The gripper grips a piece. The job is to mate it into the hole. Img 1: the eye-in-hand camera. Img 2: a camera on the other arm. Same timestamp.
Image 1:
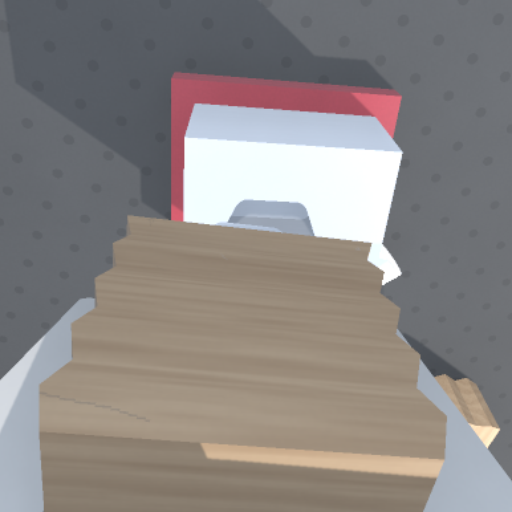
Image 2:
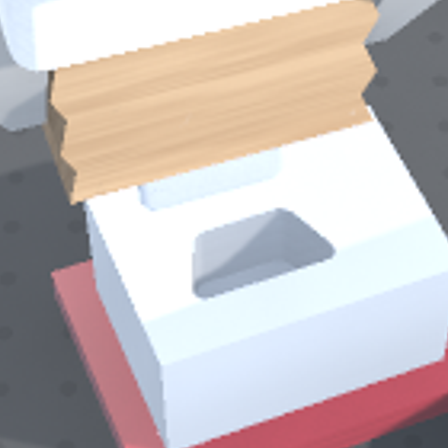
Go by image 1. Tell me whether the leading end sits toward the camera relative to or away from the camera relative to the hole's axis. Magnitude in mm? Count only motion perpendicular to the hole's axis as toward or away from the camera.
4.8 mm toward
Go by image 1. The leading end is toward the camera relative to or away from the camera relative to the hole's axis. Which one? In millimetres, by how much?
4.8 mm toward
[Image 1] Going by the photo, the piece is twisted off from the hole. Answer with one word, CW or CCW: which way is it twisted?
CW
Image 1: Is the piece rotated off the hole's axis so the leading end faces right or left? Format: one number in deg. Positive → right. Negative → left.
1
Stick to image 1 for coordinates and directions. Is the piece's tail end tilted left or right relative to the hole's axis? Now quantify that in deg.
1 deg left
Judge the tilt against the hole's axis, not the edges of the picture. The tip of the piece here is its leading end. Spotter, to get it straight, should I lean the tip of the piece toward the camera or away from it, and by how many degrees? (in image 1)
Toward the camera, 2°
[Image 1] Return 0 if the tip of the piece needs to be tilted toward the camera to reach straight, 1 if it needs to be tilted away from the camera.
0
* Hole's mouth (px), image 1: (270, 223)
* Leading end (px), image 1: (246, 244)
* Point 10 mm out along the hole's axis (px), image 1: (272, 245)
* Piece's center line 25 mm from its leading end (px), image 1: (243, 323)
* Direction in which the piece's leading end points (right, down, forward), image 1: [-0.04, -0.41, 0.91]
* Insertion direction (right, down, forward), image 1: [-0.06, -0.45, 0.89]
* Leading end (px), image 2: (204, 171)
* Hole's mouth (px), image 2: (254, 249)
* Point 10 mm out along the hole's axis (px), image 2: (254, 207)
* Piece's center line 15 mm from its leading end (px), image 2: (198, 96)
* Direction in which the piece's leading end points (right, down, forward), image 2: [0.01, 0.53, 0.85]
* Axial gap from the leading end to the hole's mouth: 16.5 mm
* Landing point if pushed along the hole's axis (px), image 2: (207, 241)
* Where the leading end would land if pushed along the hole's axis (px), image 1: (245, 207)
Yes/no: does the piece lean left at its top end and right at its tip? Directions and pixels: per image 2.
yes
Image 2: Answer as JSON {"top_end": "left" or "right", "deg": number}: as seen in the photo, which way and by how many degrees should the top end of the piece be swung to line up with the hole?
{"top_end": "right", "deg": 2}
